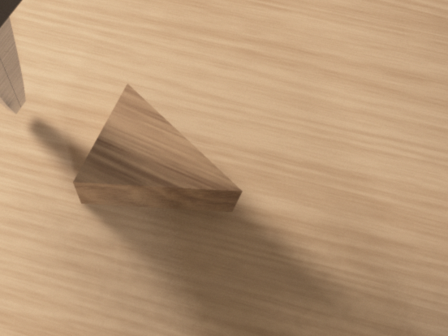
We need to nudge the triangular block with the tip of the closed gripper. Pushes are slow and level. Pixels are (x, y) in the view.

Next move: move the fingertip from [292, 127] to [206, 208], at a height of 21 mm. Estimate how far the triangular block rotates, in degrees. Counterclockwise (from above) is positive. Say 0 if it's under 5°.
-24
